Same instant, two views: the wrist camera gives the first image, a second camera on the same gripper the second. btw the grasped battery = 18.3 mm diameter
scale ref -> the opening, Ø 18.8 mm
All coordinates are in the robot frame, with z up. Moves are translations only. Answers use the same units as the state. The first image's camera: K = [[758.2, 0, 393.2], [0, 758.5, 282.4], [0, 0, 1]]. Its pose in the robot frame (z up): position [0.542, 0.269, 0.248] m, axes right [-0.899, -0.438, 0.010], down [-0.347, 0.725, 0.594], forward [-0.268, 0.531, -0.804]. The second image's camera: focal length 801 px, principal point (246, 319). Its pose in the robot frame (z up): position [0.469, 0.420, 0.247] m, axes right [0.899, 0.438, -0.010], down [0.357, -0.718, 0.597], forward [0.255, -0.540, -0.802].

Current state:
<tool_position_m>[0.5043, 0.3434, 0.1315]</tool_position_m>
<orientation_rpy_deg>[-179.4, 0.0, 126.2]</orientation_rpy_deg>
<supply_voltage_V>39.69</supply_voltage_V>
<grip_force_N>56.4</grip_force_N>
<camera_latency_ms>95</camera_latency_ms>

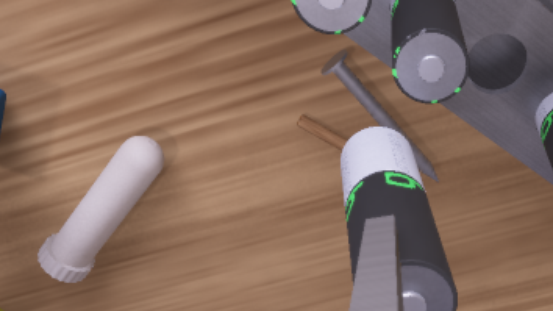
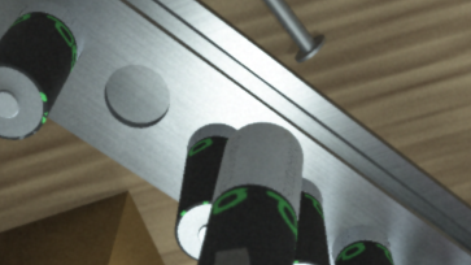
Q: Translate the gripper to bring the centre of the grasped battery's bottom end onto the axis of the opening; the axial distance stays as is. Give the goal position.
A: [0.4748, 0.3228, 0.1315]
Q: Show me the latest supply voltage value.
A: 39.69 V
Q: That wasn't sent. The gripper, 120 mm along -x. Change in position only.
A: [-0.1200, 0.0000, 0.0000]
